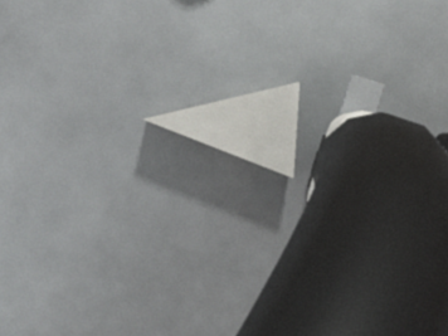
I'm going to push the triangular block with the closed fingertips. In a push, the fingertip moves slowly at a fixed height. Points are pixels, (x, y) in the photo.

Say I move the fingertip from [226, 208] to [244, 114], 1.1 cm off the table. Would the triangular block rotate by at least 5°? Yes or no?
No
